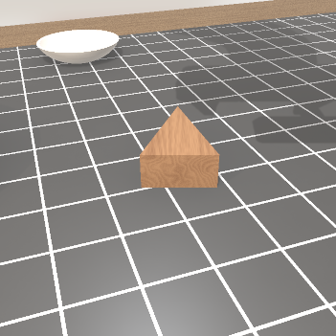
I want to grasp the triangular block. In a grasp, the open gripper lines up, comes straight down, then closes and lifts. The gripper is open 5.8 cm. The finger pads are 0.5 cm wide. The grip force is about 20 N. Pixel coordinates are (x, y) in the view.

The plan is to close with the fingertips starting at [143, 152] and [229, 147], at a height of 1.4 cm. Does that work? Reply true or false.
true
